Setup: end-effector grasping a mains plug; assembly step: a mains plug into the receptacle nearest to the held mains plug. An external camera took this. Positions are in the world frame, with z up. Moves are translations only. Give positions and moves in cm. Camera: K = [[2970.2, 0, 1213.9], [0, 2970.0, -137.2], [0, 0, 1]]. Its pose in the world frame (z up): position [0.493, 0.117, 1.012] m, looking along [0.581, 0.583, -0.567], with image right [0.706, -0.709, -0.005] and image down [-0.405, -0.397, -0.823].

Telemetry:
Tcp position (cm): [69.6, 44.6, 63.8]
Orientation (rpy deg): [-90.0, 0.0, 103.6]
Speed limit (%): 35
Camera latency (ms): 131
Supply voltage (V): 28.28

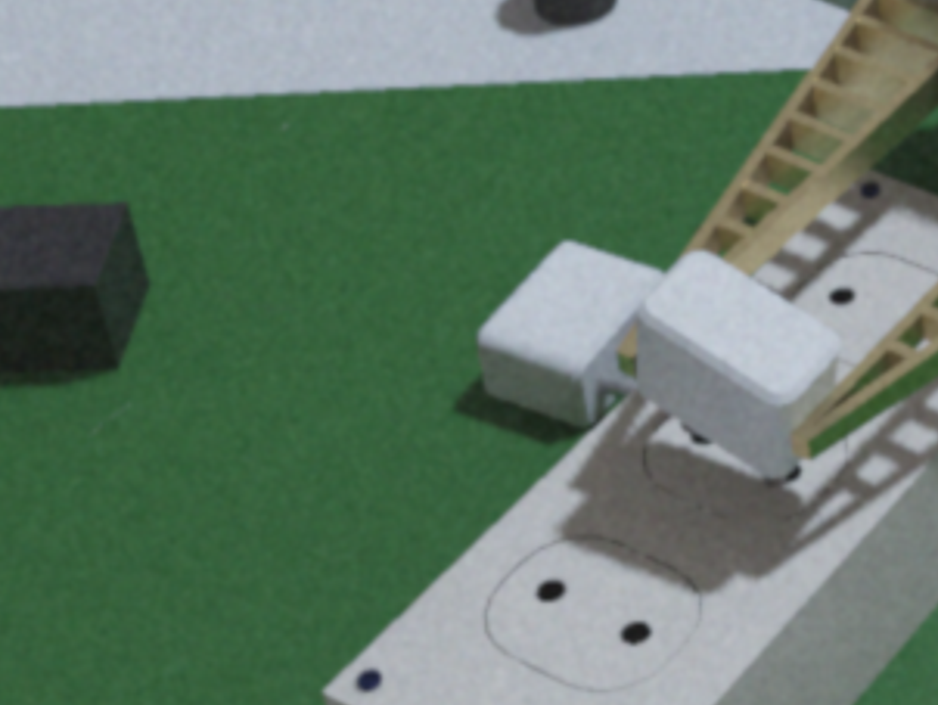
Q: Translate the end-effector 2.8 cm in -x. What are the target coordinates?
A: [66.8, 44.6, 63.8]
